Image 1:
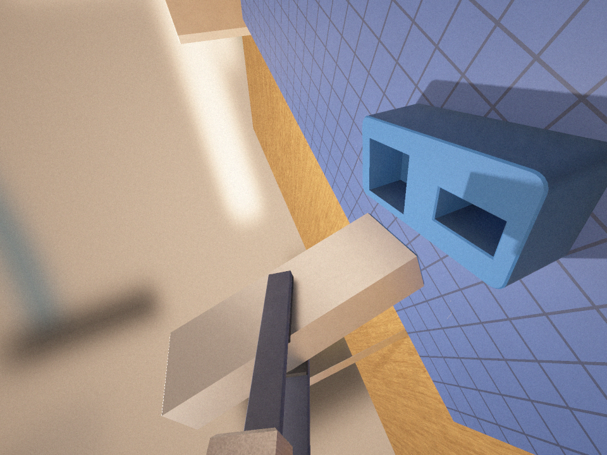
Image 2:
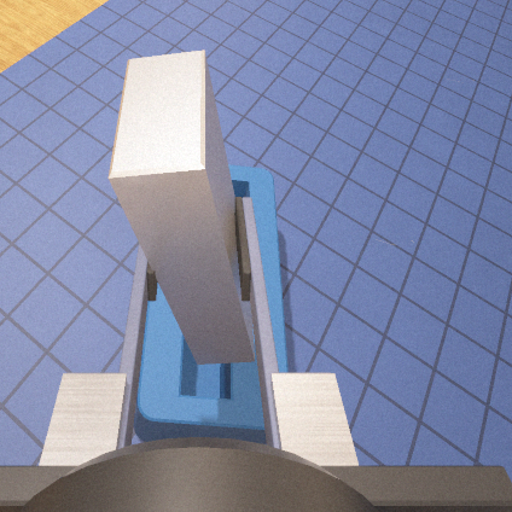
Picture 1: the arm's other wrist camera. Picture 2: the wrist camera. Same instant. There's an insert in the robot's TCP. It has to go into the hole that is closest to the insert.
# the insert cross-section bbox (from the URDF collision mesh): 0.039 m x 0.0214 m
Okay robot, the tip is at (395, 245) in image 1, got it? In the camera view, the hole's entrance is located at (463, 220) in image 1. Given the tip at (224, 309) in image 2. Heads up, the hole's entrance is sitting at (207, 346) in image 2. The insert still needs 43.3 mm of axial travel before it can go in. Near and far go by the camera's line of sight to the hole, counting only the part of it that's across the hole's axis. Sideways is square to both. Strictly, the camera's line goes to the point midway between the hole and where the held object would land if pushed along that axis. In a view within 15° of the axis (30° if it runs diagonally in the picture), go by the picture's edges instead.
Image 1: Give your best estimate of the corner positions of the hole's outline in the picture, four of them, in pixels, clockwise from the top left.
(438, 188), (505, 222), (492, 257), (433, 219)

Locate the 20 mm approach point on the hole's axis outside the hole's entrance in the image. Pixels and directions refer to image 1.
(433, 232)

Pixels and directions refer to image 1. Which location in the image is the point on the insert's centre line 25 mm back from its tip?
(352, 272)

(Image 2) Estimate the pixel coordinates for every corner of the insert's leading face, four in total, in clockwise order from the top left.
(200, 266), (246, 263), (252, 360), (200, 362)

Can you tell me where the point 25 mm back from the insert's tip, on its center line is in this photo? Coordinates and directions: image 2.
(215, 281)

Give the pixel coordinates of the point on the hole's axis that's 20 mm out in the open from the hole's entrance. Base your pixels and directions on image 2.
(213, 331)

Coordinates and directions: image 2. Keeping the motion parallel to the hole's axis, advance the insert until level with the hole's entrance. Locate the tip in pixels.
(209, 344)

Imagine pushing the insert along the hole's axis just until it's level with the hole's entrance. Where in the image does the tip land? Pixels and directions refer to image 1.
(463, 218)

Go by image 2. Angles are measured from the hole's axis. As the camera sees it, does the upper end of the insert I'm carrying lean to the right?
No

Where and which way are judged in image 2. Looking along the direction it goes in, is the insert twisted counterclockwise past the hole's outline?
Yes.

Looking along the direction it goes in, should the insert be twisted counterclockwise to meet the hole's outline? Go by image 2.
No.

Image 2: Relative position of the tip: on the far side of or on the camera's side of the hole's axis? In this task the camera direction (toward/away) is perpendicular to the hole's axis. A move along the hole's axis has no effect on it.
Far side

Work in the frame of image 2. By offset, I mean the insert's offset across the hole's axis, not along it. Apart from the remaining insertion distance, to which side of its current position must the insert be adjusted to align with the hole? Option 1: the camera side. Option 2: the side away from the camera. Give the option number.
1

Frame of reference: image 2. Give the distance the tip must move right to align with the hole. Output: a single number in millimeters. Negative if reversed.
-0.5

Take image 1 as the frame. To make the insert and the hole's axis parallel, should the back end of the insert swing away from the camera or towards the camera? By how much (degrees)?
14° towards

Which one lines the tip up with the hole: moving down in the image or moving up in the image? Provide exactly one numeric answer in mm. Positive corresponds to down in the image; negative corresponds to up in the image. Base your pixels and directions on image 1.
1.1

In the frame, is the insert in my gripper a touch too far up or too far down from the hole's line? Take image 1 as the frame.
up

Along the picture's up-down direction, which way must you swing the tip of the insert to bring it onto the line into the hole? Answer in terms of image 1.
Downward

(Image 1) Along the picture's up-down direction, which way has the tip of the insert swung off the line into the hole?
Upward
